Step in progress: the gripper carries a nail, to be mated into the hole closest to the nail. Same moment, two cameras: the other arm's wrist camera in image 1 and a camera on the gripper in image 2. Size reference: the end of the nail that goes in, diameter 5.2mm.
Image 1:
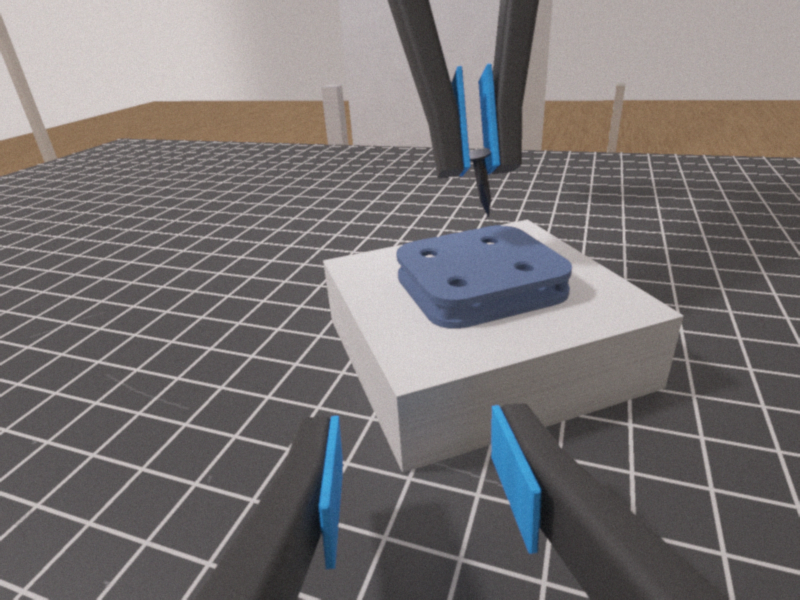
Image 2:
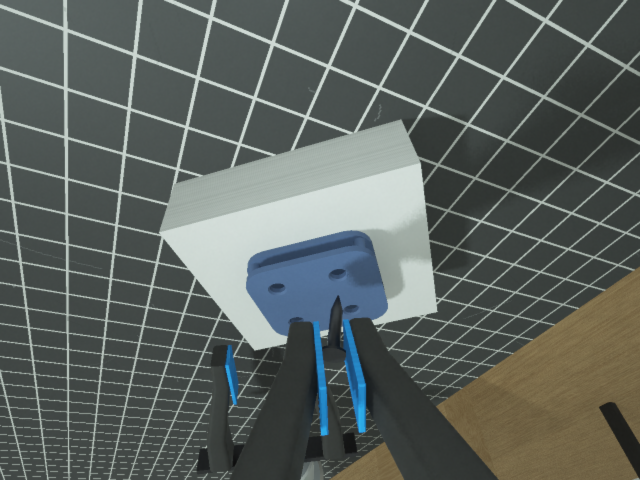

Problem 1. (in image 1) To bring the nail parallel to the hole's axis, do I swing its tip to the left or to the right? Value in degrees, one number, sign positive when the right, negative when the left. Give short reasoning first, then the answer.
Tip at (488, 216)
20 mm back along its center line: (480, 172)
If it were straight, that would be at (489, 171)
The difference has a component of 8.6 px to the left
At about 2.46 px/mm, that's 8.6 / 2.46 = 3.5 mm
Its rear end leans asin(3.5 / 20) = 10° that way, so its tip points to the right
Answer: -10
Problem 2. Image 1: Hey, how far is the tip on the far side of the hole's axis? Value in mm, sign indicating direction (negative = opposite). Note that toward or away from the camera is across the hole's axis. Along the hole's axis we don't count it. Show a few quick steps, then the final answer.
Image 1: tip at (488, 216), hole at (490, 239)
Image 2: tip at (338, 295), hole at (338, 275)
Let g be the gap along the axis, d the offset away from image 1's camera, and s the offset to the right in image 1
s ≈ -1.1 mm
In image 1 it looks 9.8 mm out along the axis: 0.92 g + 0.4 d = 9.8
In image 2 it looks 8.6 mm out along the axis: 0.78 g - 0.59 d + 0.21 s = 8.6
Solving: g = 10.9 mm, d = -0.6 mm
Answer: -0.6
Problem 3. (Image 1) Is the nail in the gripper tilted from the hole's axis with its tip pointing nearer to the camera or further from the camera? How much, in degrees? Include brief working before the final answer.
If it were straight, the nail would be seen about 69° from end-on
It's seen about 66° from end-on
Its rear end leans 69 - 66 = 3° nearer to the camera, so its tip points further from the camera
Answer: further, 3 degrees
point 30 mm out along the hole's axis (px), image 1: (492, 173)
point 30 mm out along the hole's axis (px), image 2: (346, 333)
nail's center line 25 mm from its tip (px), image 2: (333, 347)
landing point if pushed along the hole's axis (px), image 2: (335, 276)
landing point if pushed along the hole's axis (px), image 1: (487, 240)
